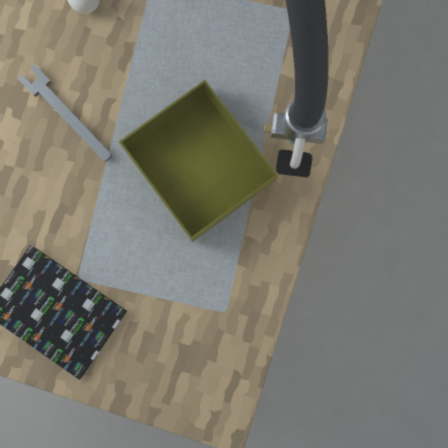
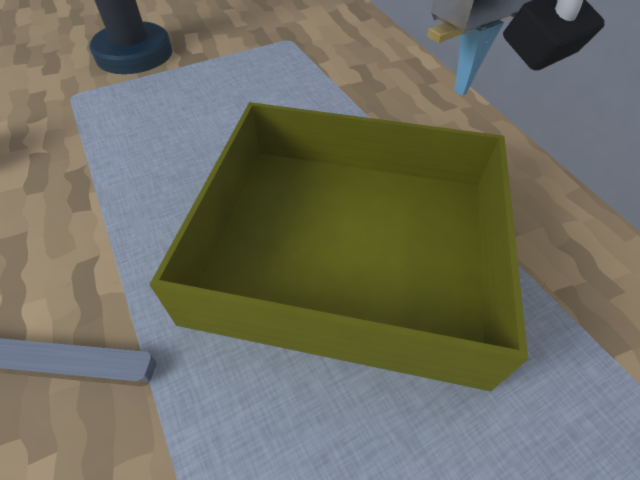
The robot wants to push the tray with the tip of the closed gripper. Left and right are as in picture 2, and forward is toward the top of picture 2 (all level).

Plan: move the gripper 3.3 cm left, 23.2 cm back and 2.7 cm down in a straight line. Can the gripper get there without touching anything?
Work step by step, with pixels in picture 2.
Path of the gripper's tip: [460, 92] to [476, 370]
Height above the table: 5.3 cm to 2.6 cm
After 4.8 cm, a finger hits the tray at [466, 130].
Answer: No.
